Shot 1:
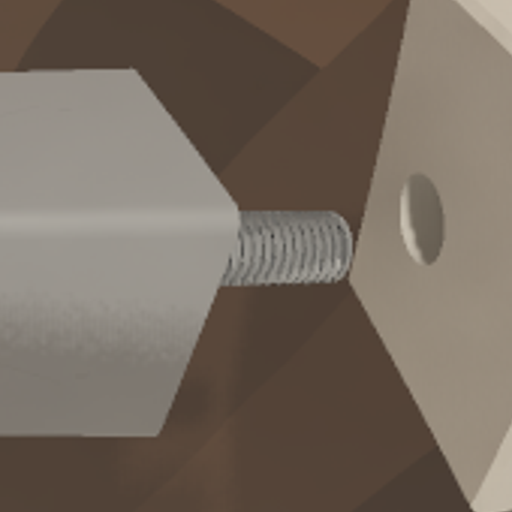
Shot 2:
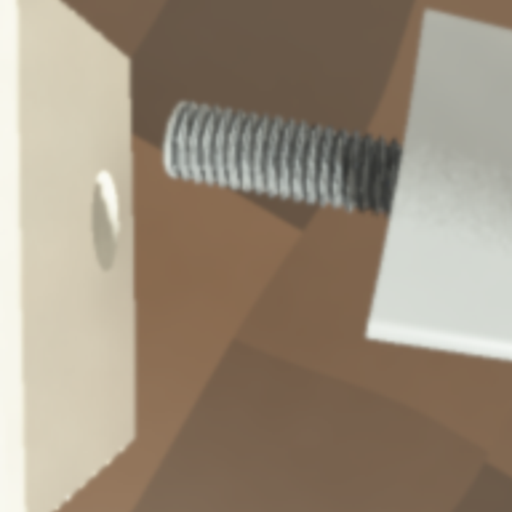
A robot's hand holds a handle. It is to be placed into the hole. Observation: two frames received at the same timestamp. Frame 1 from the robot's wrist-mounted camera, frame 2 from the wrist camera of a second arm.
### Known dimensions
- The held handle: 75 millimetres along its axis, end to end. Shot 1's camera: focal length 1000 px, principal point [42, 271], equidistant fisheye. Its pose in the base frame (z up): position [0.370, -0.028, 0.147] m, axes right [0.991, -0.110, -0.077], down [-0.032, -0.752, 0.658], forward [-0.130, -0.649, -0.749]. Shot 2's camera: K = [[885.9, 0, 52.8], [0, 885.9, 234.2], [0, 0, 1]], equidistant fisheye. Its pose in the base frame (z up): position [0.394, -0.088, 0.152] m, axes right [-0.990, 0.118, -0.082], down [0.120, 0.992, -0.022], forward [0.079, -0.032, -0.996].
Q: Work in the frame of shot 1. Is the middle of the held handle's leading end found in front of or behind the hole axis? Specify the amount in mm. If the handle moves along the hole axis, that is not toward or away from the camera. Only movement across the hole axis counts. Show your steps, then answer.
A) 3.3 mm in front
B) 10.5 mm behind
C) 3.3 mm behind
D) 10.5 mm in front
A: Shot 1: leading end at [332, 247], hole at [421, 219]
Shot 2: leading end at [177, 138], hole at [105, 221]
Let g be the gap along the axis, d the offset away from shot 1's camera, and s the offset downward in shot 1
s ≈ 1.9 mm
In shot 1 it looks 10.1 mm out along the axis: 0.88 g + 0.48 d = 10.1
In shot 2 it looks -8.1 mm across the axis (down is positive): -0.63 d - 0.77 s = -8.1
Solving: g = 5.7 mm, d = 10.5 mm
Answer: B

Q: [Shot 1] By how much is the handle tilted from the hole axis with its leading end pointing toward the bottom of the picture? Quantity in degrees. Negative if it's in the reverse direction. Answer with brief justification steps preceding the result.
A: Leading end at [332, 247]
30 mm back along its center line: [79, 249]
If it were straight, that would be at [62, 277]
The difference has a component of 25.7 px toward the top of the picture
At about 10.08 px/mm, that's 25.7 / 10.08 = 2.5 mm
Its rear end leans asin(2.5 / 30) = 5° that way, so its leading end points toward the bottom of the picture
Answer: 5

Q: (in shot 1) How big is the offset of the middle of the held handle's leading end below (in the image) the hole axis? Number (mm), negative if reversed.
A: 1.9

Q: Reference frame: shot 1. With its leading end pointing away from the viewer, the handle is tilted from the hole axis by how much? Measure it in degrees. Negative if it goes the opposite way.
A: 14
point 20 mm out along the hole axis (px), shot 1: [238, 239]
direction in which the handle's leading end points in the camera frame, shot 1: [0.94, -0.02, 0.35]
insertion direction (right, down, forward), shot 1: [0.99, -0.11, 0.12]
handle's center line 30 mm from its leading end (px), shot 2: [476, 195]
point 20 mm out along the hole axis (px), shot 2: [320, 216]
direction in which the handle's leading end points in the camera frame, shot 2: [-0.88, -0.20, 0.42]
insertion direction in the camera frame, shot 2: [-0.95, 0.02, 0.31]
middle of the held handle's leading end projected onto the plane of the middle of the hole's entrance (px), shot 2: [121, 141]
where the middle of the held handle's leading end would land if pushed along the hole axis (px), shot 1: [379, 241]
